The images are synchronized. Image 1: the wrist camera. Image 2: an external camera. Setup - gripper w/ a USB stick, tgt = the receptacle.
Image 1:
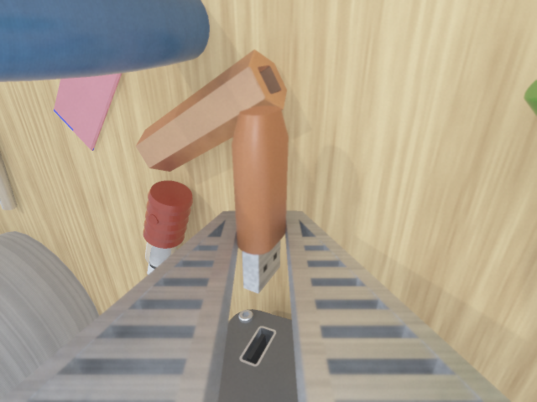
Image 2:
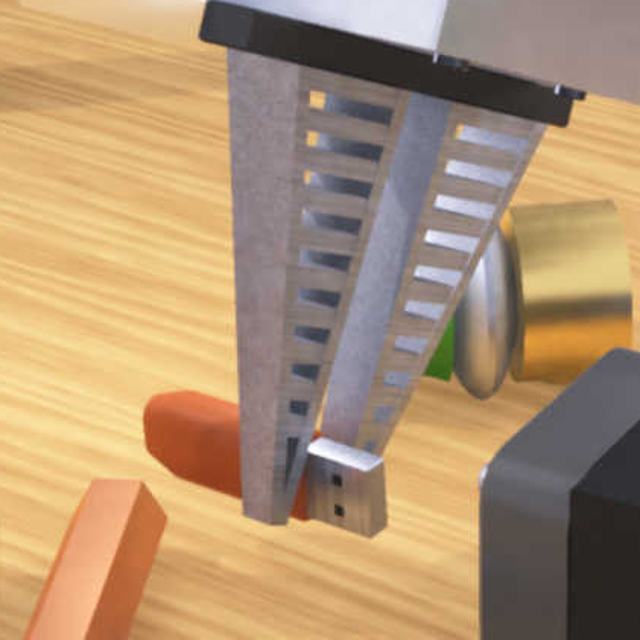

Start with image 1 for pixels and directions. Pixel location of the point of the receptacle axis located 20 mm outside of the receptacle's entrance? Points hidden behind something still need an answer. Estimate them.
[251, 294]
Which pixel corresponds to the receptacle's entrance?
[258, 344]
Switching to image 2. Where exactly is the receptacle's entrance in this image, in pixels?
[525, 558]
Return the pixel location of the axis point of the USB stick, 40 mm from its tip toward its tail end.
[170, 429]
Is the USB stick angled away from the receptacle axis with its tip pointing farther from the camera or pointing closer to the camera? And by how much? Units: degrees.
closer, 5°
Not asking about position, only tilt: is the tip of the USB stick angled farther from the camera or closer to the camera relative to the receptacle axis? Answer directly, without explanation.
closer
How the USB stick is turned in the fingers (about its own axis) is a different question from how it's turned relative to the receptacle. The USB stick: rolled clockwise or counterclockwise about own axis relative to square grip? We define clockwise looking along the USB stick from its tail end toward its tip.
clockwise
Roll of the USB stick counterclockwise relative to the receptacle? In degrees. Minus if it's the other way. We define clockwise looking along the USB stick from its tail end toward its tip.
-2
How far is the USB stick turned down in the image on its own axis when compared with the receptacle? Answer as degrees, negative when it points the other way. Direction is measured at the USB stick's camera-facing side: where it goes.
2
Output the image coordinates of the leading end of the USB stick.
[378, 499]
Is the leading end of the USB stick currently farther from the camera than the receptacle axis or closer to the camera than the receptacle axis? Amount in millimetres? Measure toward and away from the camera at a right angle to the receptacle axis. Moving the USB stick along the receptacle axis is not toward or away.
farther, 4 mm
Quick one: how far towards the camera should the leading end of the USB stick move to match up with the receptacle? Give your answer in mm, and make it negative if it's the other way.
4
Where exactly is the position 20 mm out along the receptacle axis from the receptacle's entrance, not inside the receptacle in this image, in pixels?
[403, 523]
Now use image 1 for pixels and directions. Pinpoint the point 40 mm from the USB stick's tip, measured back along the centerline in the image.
[261, 124]
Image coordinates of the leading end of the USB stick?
[262, 277]
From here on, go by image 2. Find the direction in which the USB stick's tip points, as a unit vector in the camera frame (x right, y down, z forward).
[0.81, 0.22, -0.55]
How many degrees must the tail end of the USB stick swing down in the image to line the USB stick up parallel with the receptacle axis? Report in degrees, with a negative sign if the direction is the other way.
2
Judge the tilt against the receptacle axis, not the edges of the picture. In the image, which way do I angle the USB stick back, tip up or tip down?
Tip up
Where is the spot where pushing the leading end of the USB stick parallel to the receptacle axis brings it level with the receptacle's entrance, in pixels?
[539, 545]
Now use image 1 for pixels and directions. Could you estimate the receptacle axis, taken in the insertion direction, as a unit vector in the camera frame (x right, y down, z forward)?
[0.09, 0.90, 0.42]
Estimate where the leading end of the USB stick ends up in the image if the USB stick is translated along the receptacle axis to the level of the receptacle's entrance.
[271, 349]
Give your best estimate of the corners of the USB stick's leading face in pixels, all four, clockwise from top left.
[266, 262], [280, 266], [258, 294], [243, 288]
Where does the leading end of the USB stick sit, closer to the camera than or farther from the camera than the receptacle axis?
closer
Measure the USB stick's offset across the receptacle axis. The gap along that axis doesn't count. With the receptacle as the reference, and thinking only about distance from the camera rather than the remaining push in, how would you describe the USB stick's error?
Closer to the camera than the target
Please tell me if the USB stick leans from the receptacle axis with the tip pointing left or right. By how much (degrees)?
left, 5°
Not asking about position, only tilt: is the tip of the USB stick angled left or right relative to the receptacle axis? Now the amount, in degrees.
left, 5°
